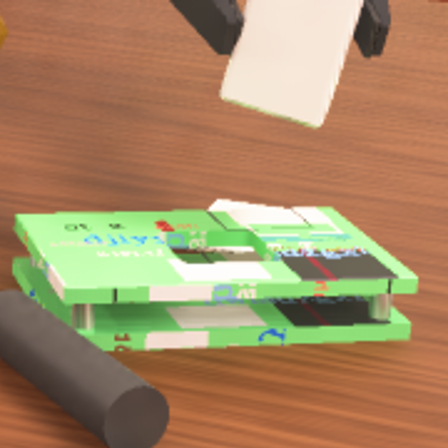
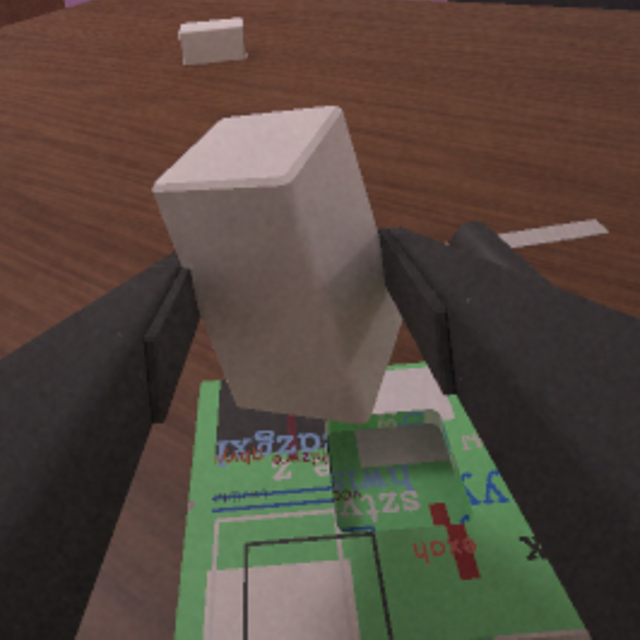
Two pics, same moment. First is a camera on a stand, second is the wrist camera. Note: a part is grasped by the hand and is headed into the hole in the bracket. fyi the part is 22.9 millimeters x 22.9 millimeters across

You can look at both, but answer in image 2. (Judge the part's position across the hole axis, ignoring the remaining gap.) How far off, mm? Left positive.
11.0 mm

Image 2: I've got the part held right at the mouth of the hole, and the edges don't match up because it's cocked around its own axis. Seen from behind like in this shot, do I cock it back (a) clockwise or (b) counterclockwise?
b

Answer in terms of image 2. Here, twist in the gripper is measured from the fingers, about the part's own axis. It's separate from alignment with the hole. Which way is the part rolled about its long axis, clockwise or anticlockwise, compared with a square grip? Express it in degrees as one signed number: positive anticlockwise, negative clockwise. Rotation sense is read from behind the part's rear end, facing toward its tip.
-26

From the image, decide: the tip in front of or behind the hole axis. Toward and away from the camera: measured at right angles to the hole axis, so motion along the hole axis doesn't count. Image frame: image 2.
In front

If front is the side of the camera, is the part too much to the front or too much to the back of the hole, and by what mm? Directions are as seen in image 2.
Too much to the front, 6.0 mm.

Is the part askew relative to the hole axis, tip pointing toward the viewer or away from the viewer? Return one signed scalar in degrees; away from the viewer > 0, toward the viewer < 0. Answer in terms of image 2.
-1

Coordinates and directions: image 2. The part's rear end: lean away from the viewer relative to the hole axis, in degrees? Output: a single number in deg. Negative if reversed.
1

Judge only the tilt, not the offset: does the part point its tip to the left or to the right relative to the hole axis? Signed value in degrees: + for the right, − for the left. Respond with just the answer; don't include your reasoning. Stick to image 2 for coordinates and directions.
12

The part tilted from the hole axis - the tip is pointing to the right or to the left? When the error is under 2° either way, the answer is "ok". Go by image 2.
Right
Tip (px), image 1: (273, 106)
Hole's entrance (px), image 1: (218, 246)
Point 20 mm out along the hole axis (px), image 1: (226, 157)
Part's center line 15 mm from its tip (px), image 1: (295, 38)
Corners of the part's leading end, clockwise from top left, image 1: (234, 84), (323, 112), (315, 128), (221, 99)
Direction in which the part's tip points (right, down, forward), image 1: [-0.25, 0.85, 0.46]
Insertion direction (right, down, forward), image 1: [-0.04, 0.87, 0.48]
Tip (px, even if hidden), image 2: (322, 361)
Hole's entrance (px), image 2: (392, 465)
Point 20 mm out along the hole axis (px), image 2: (388, 380)
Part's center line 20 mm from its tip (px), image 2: (288, 260)
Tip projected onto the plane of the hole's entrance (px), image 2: (334, 495)
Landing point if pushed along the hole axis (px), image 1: (260, 238)
